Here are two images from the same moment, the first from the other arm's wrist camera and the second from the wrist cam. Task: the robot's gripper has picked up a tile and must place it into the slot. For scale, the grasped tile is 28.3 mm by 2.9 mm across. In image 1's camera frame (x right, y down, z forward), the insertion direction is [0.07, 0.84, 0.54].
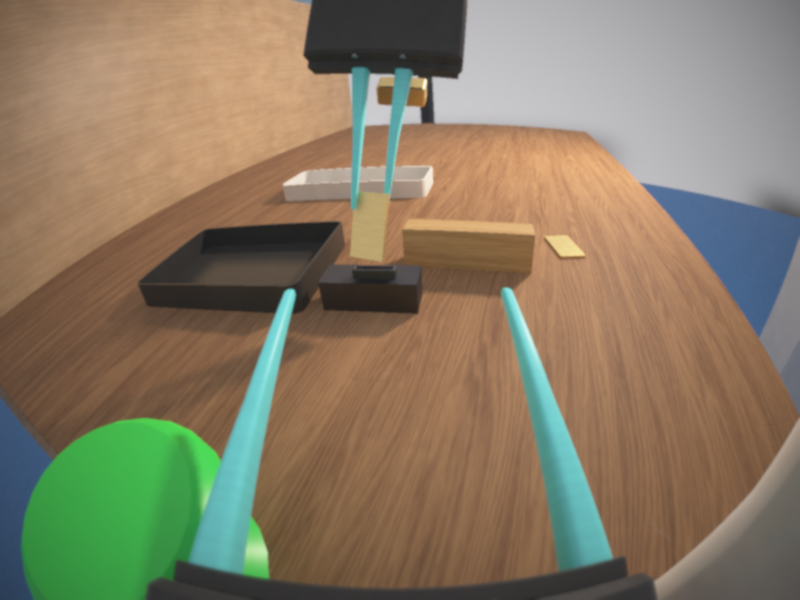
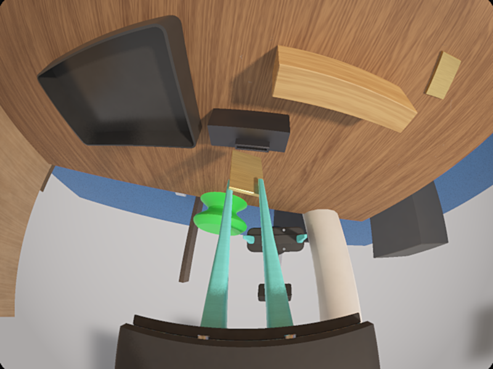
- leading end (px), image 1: [366, 259]
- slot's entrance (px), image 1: [373, 267]
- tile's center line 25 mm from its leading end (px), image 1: [369, 226]
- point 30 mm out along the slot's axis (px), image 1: [369, 231]
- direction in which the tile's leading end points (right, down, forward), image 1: [-0.09, 0.96, 0.28]
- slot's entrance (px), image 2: [251, 148]
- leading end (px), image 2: [246, 154]
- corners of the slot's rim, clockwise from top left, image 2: [237, 146], [267, 149], [266, 151], [237, 148]
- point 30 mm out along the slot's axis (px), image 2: [248, 174]
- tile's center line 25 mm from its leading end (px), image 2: [246, 171]
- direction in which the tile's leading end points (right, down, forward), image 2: [-0.01, -0.69, 0.73]
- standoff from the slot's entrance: 7.6 mm
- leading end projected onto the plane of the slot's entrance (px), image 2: [247, 148]
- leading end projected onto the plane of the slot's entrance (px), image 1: [367, 267]
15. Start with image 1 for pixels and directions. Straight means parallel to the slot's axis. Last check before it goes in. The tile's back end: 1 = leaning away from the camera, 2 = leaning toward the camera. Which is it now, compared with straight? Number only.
1
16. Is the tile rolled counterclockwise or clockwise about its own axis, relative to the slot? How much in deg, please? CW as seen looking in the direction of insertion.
18° clockwise
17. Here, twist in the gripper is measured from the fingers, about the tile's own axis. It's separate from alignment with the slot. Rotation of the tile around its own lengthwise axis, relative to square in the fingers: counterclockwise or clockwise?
clockwise
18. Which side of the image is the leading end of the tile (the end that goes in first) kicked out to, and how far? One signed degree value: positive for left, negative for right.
11°
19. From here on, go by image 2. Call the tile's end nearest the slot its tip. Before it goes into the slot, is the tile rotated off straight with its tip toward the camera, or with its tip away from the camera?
It's rotated with its tip away from the camera.
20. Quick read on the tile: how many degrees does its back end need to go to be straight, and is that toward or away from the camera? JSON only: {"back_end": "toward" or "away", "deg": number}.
{"back_end": "away", "deg": 19}
